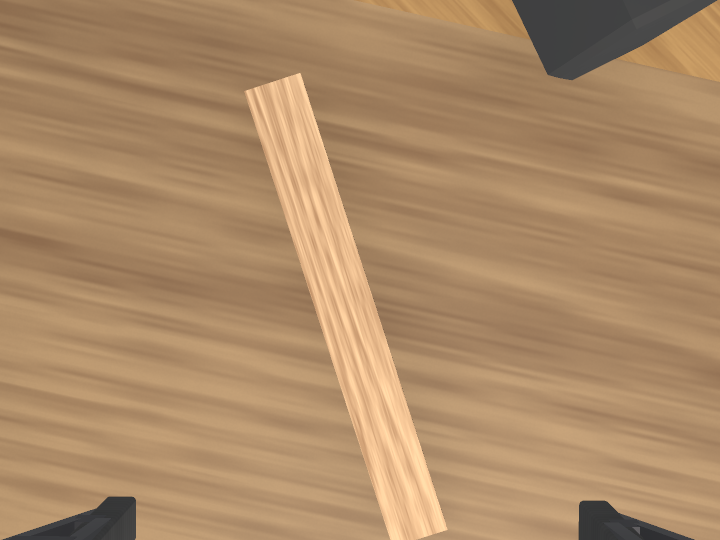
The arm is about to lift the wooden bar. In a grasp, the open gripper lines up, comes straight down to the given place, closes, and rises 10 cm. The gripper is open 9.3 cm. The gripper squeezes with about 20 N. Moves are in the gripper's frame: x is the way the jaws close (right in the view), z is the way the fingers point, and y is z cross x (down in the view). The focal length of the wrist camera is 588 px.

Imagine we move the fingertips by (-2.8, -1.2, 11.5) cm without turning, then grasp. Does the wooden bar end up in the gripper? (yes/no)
yes
